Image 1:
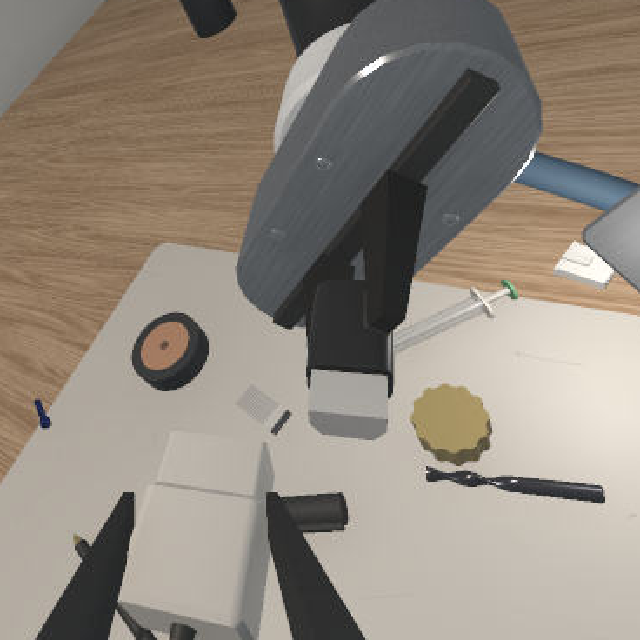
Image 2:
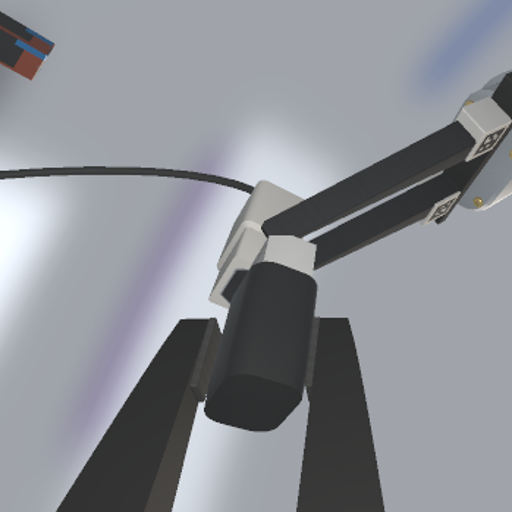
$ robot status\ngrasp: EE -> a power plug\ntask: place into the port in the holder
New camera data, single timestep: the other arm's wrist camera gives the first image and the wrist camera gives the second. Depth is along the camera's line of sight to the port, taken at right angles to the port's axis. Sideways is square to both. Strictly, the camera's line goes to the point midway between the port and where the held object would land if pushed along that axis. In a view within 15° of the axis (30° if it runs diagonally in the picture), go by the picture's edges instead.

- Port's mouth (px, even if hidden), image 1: x=223, y=454
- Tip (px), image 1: x=346, y=426
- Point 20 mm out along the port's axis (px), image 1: x=238, y=387
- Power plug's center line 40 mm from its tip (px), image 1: x=352, y=302
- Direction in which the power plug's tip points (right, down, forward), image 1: [-0.23, 0.71, -0.67]
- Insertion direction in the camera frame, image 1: [-0.24, 0.66, -0.71]
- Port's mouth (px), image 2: x=247, y=289
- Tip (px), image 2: x=281, y=258
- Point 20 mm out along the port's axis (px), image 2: x=229, y=343
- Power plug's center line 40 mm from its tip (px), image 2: x=253, y=398
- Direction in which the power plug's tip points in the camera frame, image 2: [-0.01, -0.67, 0.74]
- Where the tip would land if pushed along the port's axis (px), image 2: x=288, y=230
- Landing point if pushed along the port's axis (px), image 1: x=345, y=468
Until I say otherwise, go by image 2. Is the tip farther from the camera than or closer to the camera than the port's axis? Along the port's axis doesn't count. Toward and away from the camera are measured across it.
Closer
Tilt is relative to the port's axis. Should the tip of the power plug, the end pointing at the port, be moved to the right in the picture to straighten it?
Yes
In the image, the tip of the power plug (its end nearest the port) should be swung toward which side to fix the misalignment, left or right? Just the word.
right
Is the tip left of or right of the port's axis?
Right
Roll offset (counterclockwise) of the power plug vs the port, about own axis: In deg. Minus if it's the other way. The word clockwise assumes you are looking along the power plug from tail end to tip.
1
